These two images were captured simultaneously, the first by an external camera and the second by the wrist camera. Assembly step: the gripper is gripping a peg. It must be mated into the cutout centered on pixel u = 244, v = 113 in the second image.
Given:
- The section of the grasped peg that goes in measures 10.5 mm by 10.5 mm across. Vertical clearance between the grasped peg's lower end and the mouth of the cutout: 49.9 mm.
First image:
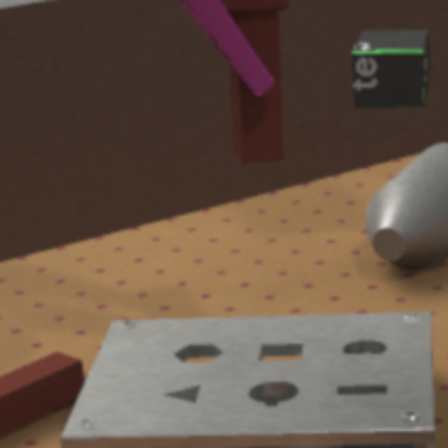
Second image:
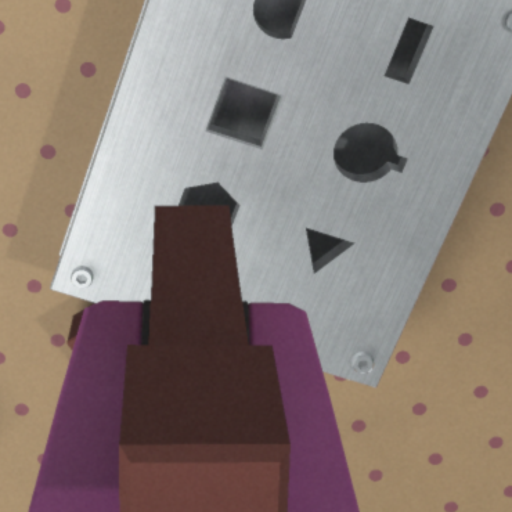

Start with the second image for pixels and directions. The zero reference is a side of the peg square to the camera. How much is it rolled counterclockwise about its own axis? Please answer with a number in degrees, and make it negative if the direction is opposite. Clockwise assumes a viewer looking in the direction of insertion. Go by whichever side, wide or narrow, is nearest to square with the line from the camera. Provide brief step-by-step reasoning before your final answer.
Across its tip, its midline runs from (154, 238) to (227, 238)
Square to the camera, that would run from (154, 240) to (227, 236)
So it's rolled about 3° clockwise
So: -3

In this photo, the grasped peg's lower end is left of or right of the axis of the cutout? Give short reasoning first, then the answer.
Tip at (191, 238), cutout at (244, 113)
Gap along the axis ≈ 49.9 mm
Pushed straight in, it lands at (192, 113)
Its miss has a component of 51.6 px left
Scale that way ≈ 5.12 px/mm
Offset = 51.6 / 5.12 = 10.1 mm
So: left

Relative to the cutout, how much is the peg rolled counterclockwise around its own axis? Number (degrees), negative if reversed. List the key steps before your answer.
Across its tip, its midline runs from (154, 238) to (227, 238)
Matched to the cutout, that would run from (156, 227) to (225, 248)
So it's rolled about 18° counterclockwise
So: +18

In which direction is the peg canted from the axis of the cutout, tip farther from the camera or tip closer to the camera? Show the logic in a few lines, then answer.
If it were straight, the peg would be seen about 28° from end-on
It's seen about 27° from end-on
Its tail end leans 28 - 27 = 1° closer to the camera, so its tip points farther from the camera
So: farther
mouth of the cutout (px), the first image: (281, 351)
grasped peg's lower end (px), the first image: (258, 156)
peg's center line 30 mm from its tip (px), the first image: (253, 37)
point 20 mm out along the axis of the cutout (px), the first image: (276, 280)
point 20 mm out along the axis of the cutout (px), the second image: (249, 154)
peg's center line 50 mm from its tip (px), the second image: (202, 490)
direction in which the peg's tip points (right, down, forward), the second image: [-0.02, -0.24, 0.97]
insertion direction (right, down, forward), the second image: [0.01, -0.27, 0.96]
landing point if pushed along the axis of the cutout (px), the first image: (271, 337)

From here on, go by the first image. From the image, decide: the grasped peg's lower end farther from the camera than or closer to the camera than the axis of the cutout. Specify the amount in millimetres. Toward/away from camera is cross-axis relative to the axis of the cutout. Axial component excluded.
farther, 9.8 mm

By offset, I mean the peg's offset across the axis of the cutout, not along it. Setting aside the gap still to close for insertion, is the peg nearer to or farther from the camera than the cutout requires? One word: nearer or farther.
farther
